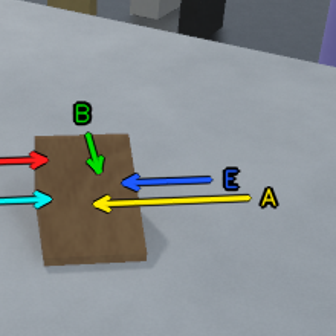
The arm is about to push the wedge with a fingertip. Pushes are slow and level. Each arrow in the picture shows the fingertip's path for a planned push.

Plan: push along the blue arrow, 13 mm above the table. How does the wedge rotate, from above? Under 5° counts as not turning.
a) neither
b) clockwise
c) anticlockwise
a
